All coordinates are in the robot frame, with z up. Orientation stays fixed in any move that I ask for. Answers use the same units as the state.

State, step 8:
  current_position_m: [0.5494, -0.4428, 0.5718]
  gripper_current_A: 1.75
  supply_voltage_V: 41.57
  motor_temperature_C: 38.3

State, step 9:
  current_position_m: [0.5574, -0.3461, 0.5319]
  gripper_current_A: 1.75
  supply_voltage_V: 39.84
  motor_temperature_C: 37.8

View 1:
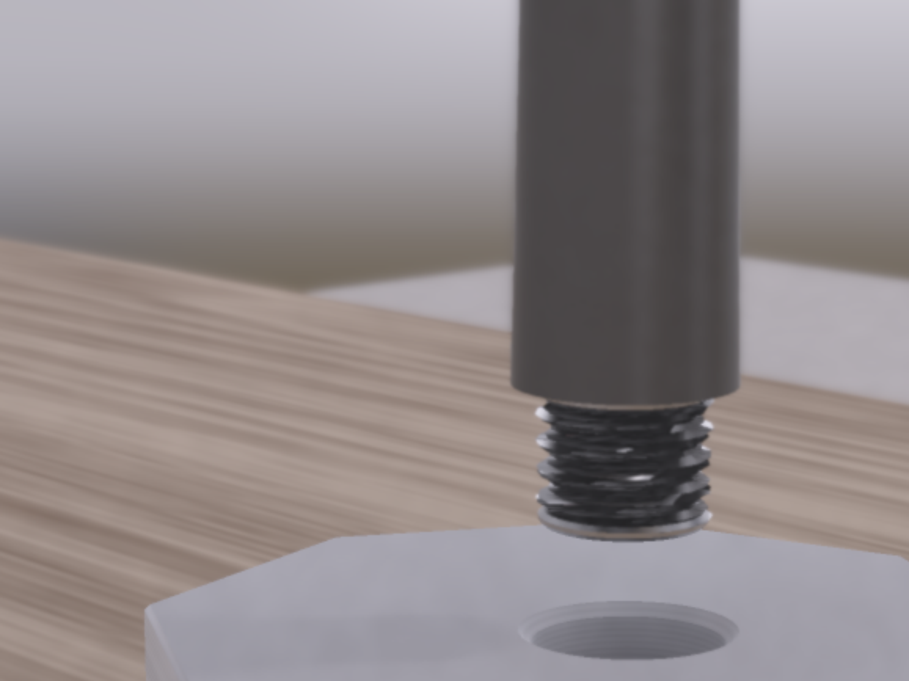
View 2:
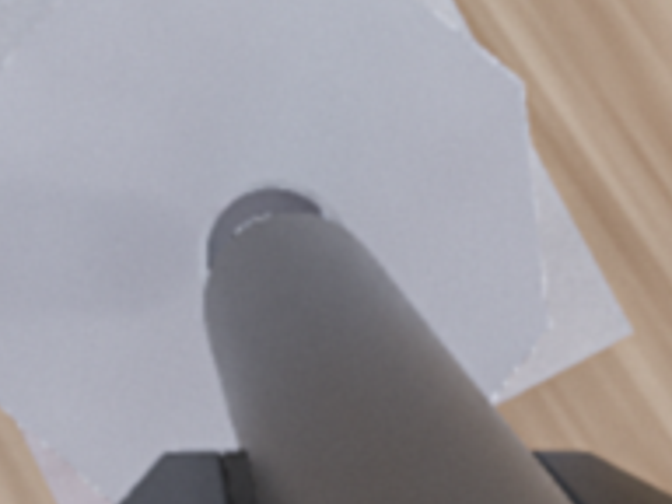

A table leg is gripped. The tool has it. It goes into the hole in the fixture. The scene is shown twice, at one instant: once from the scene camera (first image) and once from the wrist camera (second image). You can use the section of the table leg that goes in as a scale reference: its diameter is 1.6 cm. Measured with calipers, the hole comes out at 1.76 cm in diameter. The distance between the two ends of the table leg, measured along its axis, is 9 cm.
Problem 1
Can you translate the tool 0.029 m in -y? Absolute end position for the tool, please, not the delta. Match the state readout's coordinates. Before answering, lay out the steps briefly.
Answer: Now at [0.5574, -0.3461, 0.5319]
Move by [0.0000, -0.0290, 0.0000]
x: 0.5574 + 0.0000 = 0.5574
y: -0.3461 - 0.0290 = -0.3751
z: 0.5319 + 0.0000 = 0.5319
Answer: [0.5574, -0.3751, 0.5319]
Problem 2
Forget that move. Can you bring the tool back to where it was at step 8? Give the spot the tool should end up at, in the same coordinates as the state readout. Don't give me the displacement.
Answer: [0.5494, -0.4428, 0.5718]
